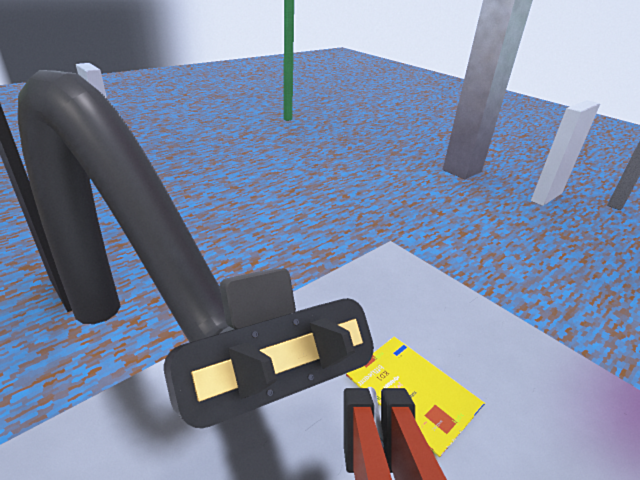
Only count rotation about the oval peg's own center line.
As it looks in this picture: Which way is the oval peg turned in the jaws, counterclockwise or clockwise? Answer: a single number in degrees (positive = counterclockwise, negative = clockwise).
20
